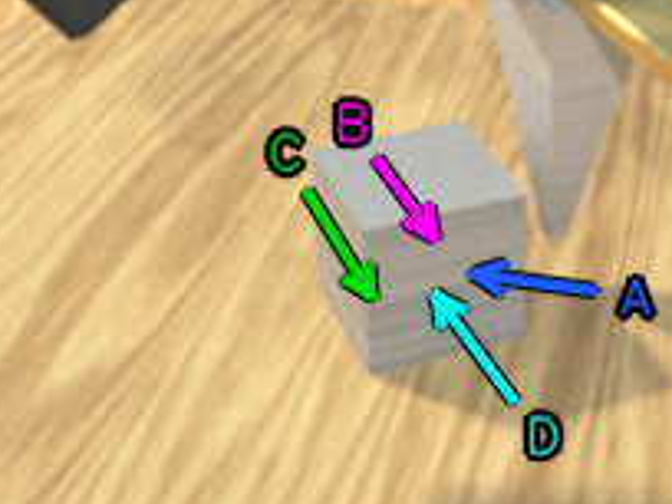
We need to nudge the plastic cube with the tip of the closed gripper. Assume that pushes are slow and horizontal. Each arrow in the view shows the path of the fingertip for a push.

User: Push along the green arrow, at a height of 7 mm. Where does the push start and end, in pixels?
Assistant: From [308, 193] to [371, 295]

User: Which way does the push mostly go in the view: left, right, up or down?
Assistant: down

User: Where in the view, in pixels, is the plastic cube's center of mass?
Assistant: [417, 242]

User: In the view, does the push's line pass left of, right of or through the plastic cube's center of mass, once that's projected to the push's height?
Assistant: Left of it

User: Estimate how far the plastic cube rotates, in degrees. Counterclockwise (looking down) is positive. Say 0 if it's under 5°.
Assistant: 28
